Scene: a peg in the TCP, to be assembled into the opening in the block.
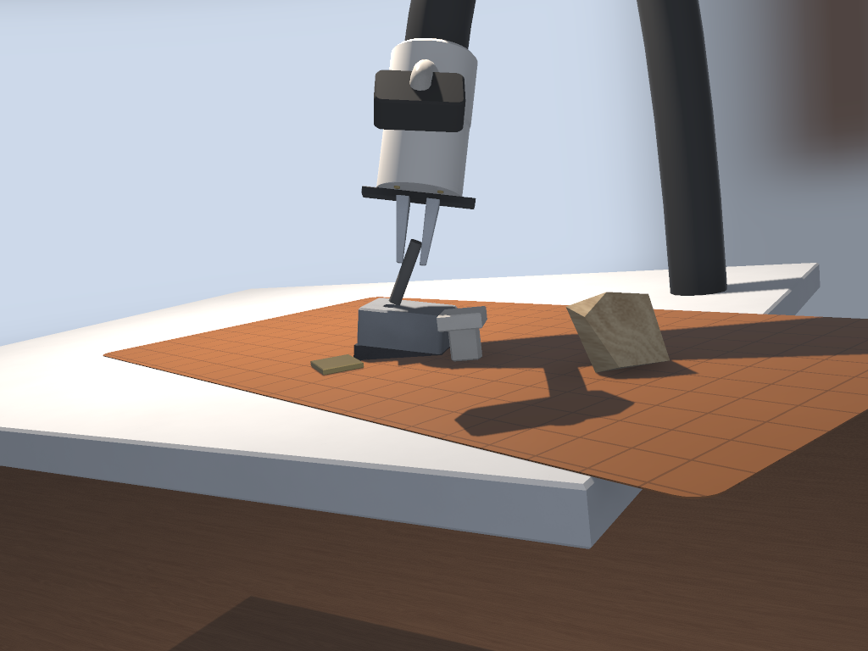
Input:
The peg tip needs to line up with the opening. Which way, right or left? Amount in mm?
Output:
3.6 mm left

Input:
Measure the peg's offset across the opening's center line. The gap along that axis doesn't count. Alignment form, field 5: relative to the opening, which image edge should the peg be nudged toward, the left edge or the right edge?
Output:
Left edge

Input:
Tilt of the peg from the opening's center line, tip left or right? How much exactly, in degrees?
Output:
16.7° left

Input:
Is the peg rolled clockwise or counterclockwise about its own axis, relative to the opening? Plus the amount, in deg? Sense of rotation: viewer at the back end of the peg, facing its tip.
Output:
12.5° counterclockwise

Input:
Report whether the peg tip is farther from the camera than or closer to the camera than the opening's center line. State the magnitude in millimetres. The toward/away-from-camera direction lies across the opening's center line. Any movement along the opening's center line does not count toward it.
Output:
Hard to tell from this view: somewhere between 15.0 mm closer and 4.0 mm farther. I'd look again from closer, or from another side.

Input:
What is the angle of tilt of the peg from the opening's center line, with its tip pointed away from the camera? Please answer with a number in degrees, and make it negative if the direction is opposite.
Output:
4.5

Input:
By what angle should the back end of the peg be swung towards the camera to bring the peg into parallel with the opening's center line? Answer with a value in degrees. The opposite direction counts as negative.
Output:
-4.5
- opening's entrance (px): (390, 305)
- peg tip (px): (394, 301)
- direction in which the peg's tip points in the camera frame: [-0.34, 0.90, 0.25]
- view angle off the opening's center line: 79.3°
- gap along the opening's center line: 3.3 mm
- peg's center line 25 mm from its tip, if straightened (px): (396, 271)
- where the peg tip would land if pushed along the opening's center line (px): (394, 305)
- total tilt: 17.3°
